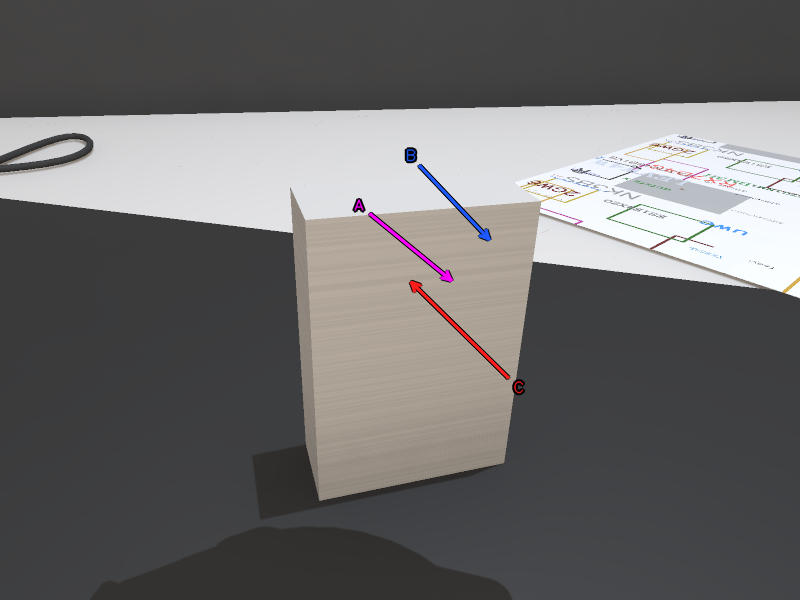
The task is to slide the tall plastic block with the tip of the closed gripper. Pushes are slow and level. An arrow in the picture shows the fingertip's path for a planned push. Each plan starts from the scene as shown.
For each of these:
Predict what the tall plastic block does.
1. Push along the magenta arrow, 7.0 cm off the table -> It starts to tip over.
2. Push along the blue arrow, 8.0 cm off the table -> It starts to tip over.
